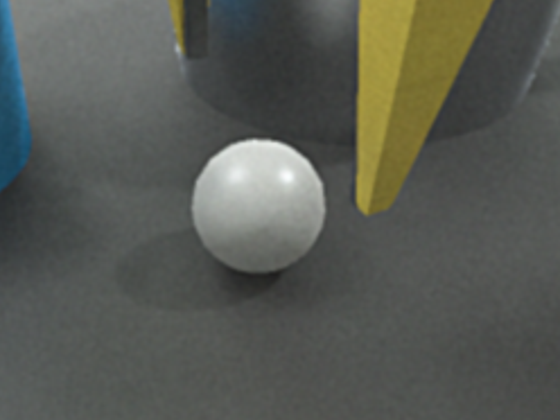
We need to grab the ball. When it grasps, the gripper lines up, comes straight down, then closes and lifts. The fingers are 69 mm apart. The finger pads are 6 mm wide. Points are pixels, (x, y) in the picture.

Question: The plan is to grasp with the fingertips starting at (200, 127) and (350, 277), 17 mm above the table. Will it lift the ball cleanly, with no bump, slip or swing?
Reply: Yes
